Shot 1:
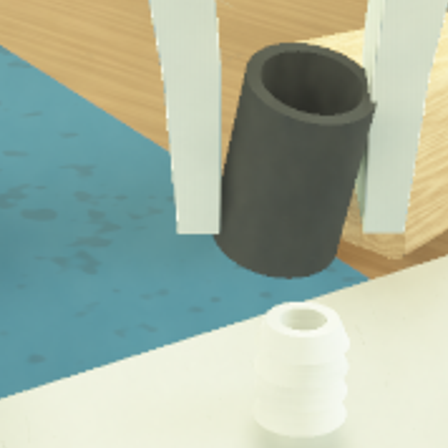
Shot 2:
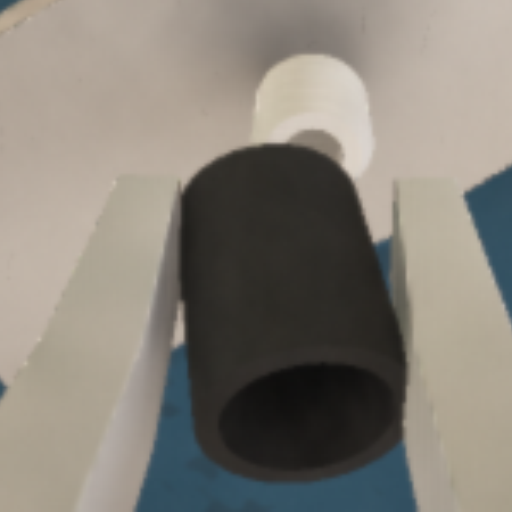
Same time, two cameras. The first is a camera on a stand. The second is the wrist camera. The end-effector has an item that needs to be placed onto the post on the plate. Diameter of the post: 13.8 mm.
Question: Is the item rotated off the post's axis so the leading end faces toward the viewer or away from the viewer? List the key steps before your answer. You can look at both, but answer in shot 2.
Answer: If it were straight, the item would be seen about 27° from end-on
It's seen about 41° from end-on
Its tail end leans 41 - 27 = 14° away from the viewer, so its leading end points toward the viewer
Final answer: Toward
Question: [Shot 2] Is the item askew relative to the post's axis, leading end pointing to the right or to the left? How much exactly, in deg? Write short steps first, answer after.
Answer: Leading end at (267, 213)
20 mm back along its center line: (295, 357)
If it were straight, that would be at (260, 318)
The difference has a component of 36.5 px to the right
At about 12.08 px/mm, that's 36.5 / 12.08 = 3.0 mm
Its tail end leans asin(3.0 / 20) = 9° that way, so its leading end points to the left
Final answer: Left, 9°
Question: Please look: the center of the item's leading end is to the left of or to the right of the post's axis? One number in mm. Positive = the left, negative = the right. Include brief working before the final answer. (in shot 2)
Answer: Leading end at (267, 213), post at (312, 157)
Gap along the axis ≈ 13.3 mm
Pushed straight on, it lands at (271, 159)
Its miss has a component of 41.3 px to the left
Scale that way ≈ 9.13 px/mm
Offset = 41.3 / 9.13 = 4.5 mm
Final answer: 4.5
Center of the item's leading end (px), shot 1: (274, 237)
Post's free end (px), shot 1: (303, 319)
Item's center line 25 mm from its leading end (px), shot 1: (309, 96)
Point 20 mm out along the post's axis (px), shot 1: (307, 194)
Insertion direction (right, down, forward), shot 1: [-0.08, 0.85, 0.52]
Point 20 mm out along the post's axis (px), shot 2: (314, 241)
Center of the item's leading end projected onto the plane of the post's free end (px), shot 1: (271, 320)
